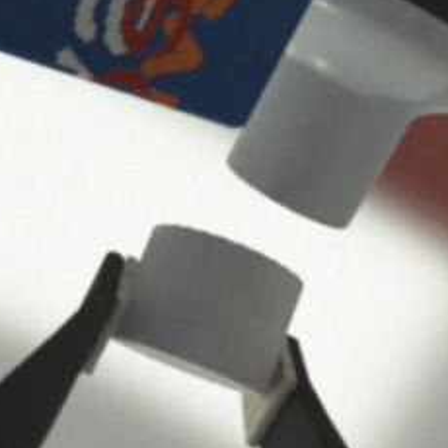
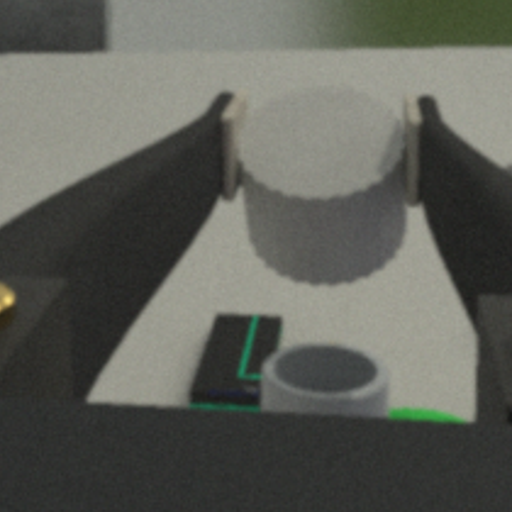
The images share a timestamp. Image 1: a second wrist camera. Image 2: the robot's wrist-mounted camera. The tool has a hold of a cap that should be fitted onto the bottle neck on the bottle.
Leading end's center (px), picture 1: (228, 257)
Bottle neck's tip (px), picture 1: (285, 195)
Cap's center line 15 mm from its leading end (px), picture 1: (195, 340)
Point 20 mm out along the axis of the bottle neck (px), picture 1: (220, 312)
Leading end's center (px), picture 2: (326, 224)
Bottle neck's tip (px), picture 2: (325, 368)
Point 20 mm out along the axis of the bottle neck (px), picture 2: (326, 245)
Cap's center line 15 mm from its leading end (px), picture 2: (321, 160)
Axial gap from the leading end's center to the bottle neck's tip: 17 mm
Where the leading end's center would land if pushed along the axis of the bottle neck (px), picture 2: (326, 319)
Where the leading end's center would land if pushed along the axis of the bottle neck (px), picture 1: (277, 169)

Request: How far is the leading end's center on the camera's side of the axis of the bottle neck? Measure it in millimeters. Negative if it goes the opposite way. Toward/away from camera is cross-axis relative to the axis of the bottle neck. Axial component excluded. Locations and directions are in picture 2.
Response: -19

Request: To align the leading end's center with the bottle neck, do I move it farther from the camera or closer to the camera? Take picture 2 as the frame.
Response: Closer

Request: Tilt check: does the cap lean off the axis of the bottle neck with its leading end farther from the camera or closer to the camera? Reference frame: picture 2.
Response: Farther

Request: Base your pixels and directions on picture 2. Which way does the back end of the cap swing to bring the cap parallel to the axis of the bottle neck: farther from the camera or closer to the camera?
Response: Farther

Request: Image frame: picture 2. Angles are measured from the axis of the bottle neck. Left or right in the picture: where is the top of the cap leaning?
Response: Left

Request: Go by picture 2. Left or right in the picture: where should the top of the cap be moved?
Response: Right
